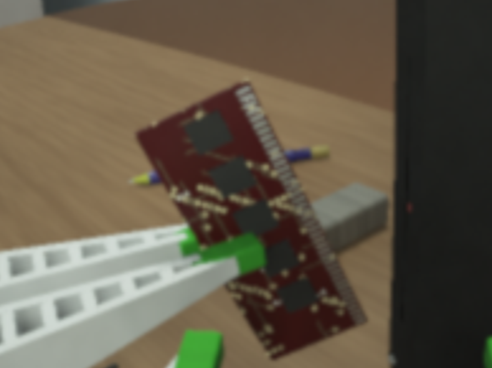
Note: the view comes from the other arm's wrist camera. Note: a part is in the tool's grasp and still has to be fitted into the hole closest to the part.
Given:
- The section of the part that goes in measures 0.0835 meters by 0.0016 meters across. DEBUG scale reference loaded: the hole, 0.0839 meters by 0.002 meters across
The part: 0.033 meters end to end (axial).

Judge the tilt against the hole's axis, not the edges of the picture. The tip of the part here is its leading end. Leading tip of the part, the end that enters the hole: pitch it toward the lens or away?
Away
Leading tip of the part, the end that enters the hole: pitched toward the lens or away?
Toward the lens
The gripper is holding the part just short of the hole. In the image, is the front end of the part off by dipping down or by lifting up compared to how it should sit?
up
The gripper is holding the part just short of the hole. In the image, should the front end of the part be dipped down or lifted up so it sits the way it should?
down
